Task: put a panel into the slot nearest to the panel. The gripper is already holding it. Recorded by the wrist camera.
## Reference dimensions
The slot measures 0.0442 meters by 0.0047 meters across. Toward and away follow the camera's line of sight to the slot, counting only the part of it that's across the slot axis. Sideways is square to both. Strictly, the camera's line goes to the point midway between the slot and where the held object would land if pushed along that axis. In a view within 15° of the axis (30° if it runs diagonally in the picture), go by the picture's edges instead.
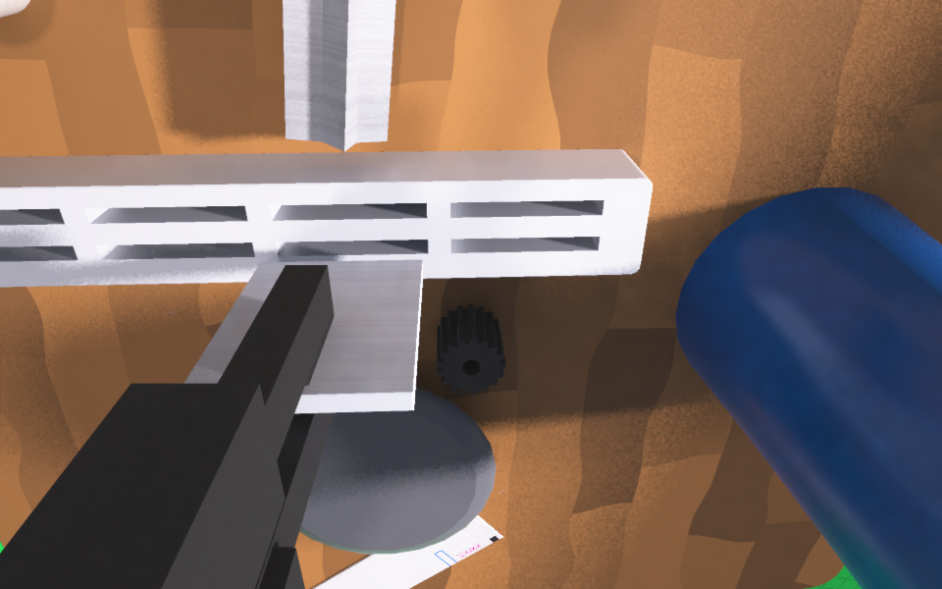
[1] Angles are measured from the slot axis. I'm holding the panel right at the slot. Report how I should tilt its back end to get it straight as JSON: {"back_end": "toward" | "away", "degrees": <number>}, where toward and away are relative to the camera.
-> {"back_end": "away", "degrees": 2}
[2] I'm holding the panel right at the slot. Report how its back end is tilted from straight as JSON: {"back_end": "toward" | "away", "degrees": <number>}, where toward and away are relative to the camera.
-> {"back_end": "toward", "degrees": 2}
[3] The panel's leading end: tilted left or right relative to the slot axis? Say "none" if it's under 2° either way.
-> none
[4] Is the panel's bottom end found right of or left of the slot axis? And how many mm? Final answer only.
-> 1.2 mm left
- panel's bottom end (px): (342, 267)
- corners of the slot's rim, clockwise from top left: (275, 242), (428, 239), (428, 253), (278, 256)
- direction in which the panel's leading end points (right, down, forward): [-0.04, -0.47, 0.88]
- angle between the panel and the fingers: 3°
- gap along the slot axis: 13.3 mm
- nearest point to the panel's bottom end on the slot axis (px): (346, 269)
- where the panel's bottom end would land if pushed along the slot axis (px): (349, 246)
